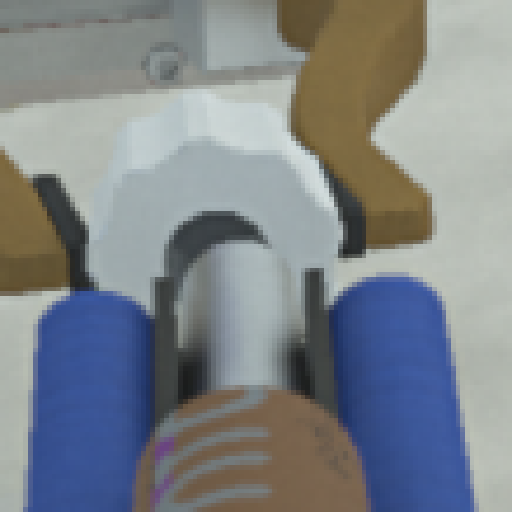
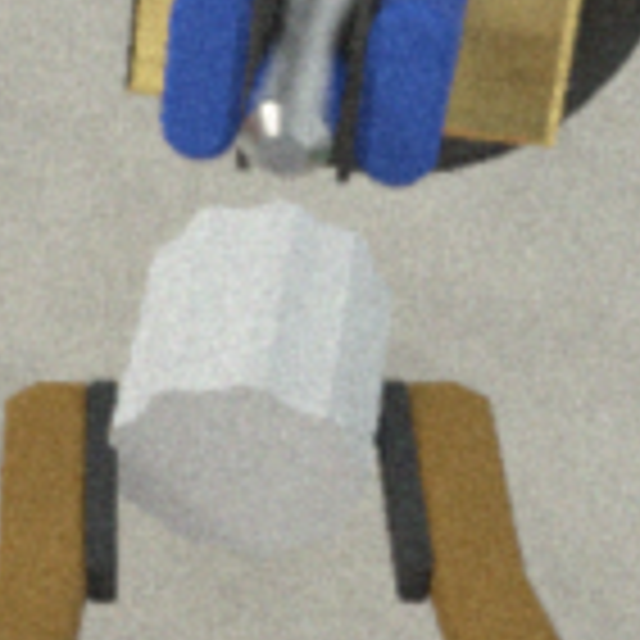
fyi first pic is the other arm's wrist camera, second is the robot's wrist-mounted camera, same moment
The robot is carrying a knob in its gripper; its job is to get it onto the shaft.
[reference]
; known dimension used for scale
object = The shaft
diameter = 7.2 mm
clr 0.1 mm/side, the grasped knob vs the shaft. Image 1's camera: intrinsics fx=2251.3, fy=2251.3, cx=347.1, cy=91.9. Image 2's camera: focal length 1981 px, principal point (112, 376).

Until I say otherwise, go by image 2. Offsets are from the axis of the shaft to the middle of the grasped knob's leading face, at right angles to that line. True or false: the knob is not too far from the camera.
False

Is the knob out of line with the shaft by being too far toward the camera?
No

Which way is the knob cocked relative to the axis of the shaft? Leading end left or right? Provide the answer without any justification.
left

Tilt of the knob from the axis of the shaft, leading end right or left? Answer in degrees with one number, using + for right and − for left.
-2

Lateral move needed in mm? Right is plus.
-1.7 mm

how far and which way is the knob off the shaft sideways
1.7 mm right

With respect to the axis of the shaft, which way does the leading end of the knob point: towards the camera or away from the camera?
towards

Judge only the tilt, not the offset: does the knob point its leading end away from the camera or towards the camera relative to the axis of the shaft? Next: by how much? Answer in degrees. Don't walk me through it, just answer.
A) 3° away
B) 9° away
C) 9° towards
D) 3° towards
D

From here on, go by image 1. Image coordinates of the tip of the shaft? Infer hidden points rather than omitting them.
(239, 288)

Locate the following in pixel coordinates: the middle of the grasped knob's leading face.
(217, 263)

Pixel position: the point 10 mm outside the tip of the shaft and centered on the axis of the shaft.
(237, 241)

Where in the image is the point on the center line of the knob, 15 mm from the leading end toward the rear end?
(210, 213)

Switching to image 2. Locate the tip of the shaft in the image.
(281, 154)

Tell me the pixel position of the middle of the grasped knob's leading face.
(271, 287)

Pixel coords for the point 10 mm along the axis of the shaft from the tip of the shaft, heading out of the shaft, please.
(260, 236)

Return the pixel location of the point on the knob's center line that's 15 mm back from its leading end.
(242, 440)

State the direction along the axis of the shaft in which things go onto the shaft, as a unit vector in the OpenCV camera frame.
[0.22, -0.68, 0.70]

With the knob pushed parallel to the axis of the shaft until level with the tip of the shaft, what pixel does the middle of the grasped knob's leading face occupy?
(297, 181)

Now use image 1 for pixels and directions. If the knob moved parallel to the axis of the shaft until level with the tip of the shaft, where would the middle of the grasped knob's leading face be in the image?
(218, 326)
